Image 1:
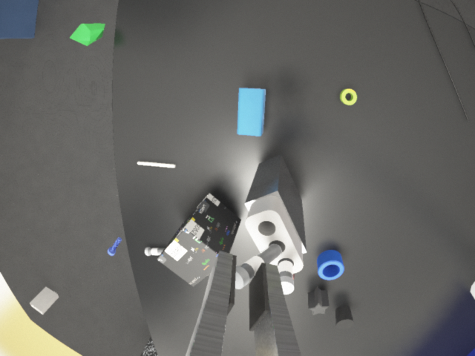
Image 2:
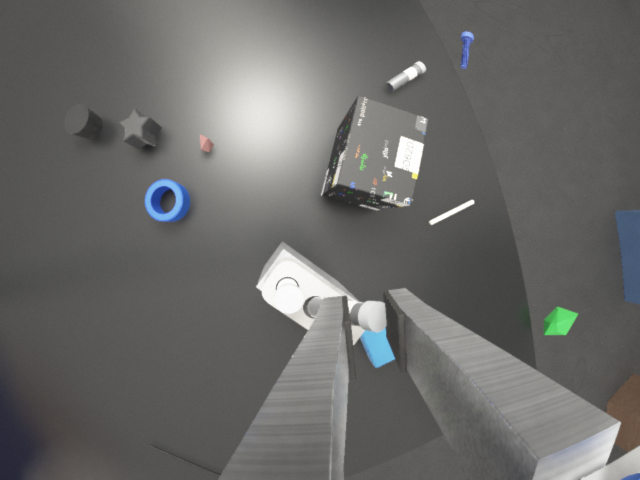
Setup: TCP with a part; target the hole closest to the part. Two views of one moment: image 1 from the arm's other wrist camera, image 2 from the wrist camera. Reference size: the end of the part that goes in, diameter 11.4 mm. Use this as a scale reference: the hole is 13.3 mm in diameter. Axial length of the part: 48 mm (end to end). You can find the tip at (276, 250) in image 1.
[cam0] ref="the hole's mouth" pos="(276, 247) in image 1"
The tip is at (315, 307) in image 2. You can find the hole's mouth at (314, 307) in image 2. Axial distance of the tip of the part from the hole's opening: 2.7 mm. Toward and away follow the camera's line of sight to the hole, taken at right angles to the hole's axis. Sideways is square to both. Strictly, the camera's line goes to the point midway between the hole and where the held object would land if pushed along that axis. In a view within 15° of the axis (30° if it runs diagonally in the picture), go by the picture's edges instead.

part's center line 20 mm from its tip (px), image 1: (261, 261)
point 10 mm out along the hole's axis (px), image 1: (276, 255)
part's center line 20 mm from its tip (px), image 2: (338, 310)
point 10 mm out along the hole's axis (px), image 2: (316, 311)
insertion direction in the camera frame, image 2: [-0.12, -0.05, 0.99]
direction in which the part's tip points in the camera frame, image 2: [-0.59, 0.07, 0.80]
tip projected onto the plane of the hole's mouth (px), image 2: (314, 306)
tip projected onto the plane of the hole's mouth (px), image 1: (276, 247)
